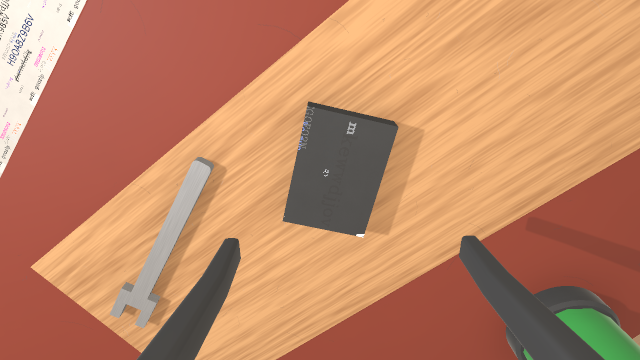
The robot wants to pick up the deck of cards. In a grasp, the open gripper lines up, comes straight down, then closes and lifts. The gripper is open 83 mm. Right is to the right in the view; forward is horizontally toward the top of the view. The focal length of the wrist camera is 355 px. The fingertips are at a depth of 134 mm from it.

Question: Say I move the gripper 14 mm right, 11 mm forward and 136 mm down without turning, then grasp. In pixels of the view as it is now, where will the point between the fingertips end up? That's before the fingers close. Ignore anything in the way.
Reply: (355, 130)

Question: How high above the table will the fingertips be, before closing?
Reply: 5 mm

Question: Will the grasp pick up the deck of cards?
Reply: Yes

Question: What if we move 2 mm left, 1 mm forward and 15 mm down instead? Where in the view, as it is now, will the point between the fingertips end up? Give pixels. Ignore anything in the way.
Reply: (342, 226)

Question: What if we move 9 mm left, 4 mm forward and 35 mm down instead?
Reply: (324, 199)
